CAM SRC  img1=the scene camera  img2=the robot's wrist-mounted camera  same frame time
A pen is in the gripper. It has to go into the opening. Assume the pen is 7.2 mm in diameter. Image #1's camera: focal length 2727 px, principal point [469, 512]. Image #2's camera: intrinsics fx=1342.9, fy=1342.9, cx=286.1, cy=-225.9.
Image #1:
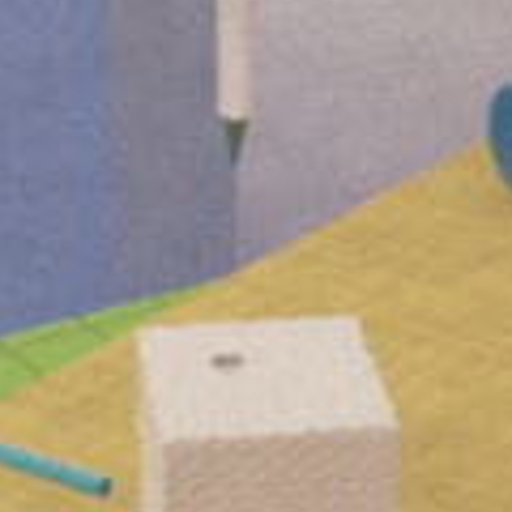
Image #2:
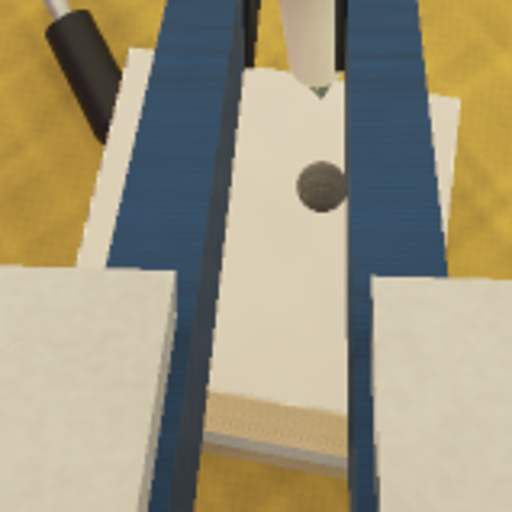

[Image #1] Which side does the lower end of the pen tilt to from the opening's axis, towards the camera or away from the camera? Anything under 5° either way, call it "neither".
neither
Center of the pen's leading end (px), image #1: [234, 167]
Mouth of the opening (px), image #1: [227, 361]
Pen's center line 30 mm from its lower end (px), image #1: [236, 41]
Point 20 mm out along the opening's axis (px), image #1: [226, 282]
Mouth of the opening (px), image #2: [322, 186]
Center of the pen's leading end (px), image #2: [321, 96]
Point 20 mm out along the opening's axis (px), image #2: [322, 147]
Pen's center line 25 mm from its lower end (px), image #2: [312, 24]
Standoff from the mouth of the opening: 48 mm
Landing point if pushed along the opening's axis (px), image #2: [319, 200]
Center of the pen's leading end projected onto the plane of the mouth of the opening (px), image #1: [237, 360]
